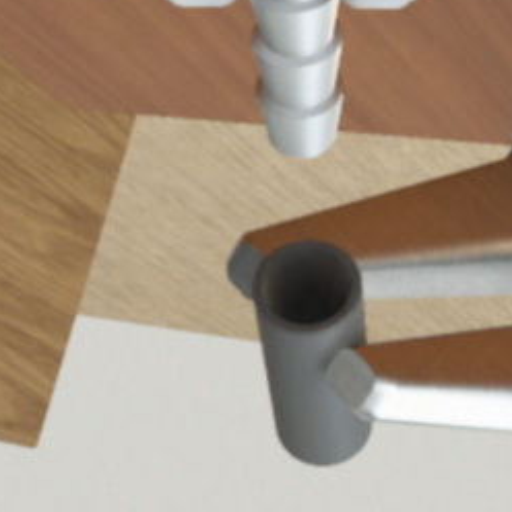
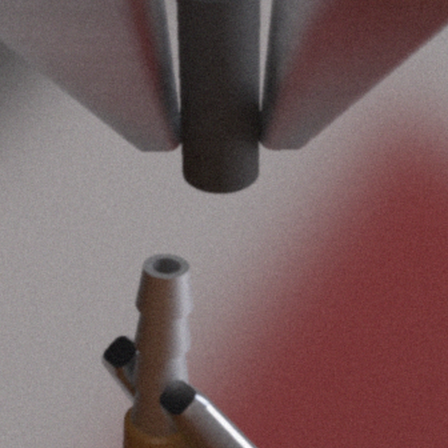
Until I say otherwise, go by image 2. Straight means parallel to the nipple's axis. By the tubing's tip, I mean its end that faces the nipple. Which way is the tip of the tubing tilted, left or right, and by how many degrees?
Right, 4 degrees

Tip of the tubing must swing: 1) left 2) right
1

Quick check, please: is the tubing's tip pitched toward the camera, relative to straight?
No

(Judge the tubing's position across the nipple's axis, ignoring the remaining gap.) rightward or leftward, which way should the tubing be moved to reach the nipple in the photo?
leftward

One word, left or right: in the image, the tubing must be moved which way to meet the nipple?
left

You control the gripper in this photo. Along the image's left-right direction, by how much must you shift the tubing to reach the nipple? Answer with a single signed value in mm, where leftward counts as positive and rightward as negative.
+7.1 mm

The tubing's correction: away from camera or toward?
Toward the camera.

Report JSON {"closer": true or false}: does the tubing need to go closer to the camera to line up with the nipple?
{"closer": true}

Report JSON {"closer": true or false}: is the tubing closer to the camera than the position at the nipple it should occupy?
{"closer": false}
